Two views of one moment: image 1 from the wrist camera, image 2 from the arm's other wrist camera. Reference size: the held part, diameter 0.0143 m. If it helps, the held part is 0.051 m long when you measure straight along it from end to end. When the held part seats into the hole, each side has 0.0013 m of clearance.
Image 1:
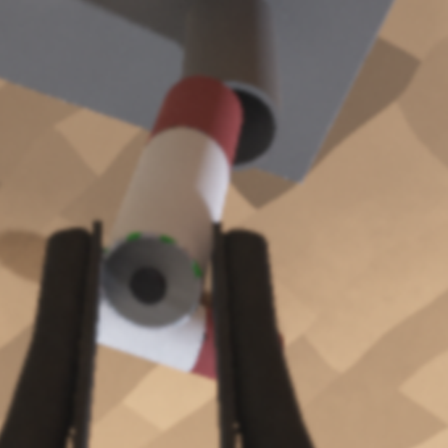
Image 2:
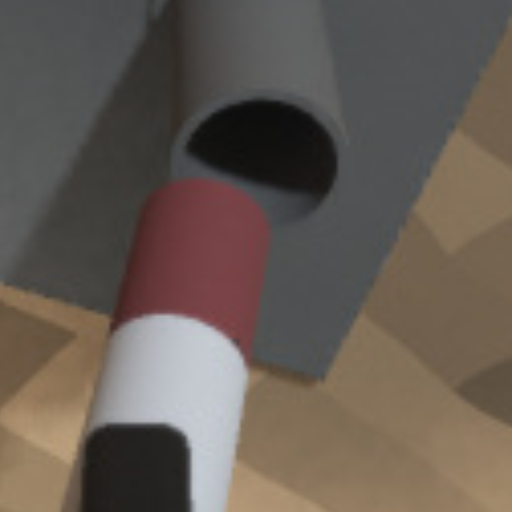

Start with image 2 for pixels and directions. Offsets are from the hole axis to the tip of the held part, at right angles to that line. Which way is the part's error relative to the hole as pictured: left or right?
Left
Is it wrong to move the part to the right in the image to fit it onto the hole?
No
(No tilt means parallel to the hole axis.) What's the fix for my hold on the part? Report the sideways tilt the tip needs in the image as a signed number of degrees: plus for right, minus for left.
-10°
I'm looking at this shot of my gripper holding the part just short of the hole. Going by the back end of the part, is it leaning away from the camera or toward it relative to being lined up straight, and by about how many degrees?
Away from the camera, 6°
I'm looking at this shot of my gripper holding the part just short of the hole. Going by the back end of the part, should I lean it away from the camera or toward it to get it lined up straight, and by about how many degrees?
Toward the camera, 6°
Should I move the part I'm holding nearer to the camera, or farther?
I should move it nearer.
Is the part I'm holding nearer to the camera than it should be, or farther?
It's farther than it should be.
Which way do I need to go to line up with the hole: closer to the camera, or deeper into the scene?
Closer to the camera.
